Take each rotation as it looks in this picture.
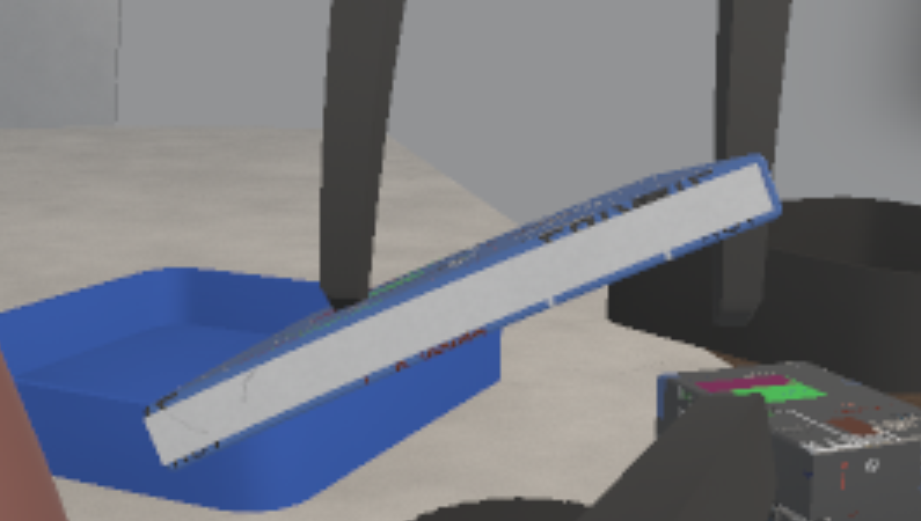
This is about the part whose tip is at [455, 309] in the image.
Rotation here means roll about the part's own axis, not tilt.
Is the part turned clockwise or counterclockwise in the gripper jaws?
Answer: counterclockwise
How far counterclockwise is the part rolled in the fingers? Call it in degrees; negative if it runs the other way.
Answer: +24
